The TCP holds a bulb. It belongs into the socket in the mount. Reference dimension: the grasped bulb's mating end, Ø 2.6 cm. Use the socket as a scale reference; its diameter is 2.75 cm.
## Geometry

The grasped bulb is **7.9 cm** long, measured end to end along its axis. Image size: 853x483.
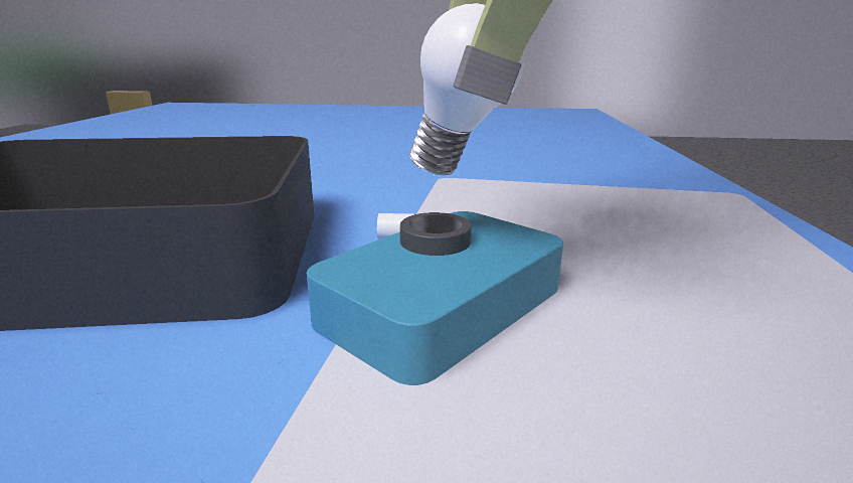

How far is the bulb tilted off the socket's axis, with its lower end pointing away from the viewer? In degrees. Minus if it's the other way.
+15
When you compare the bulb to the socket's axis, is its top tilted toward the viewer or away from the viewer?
toward
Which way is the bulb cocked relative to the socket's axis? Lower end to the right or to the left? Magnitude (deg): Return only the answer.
left, 19°
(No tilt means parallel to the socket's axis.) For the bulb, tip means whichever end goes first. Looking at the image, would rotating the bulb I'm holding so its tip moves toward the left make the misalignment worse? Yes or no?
Yes
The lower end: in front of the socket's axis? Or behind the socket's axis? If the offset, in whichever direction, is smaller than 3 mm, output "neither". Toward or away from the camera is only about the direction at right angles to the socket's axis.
behind
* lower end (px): (432, 162)
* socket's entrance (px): (435, 223)
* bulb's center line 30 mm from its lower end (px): (452, 110)
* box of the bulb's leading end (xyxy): [410, 150, 453, 175]
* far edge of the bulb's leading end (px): (434, 152)
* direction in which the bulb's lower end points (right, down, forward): [-0.32, 0.75, 0.57]
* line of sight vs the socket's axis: 70°
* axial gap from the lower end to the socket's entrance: 30.4 mm
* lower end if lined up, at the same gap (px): (436, 167)
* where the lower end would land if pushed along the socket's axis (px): (431, 217)
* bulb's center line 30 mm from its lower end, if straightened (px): (432, 103)
